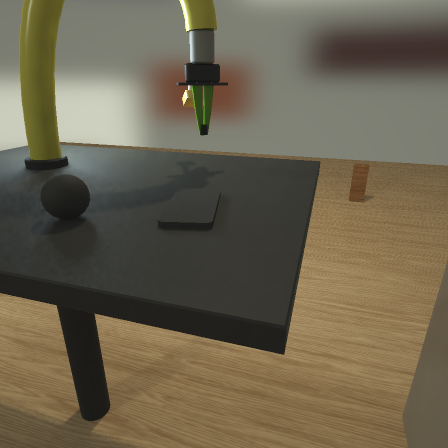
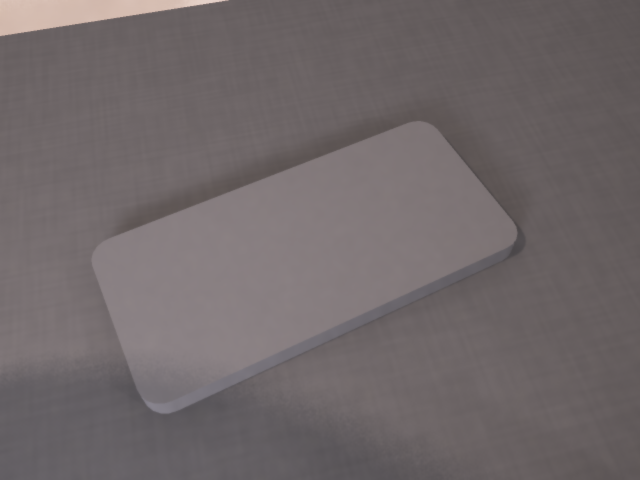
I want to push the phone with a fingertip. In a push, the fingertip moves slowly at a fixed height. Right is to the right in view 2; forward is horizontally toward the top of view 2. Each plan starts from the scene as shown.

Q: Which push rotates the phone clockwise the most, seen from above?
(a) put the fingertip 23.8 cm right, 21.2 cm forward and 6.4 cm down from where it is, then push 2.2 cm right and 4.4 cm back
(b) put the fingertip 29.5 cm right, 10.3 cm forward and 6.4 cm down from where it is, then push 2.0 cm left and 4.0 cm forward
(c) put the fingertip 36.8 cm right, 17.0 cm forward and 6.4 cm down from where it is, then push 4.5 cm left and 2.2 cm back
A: (c)
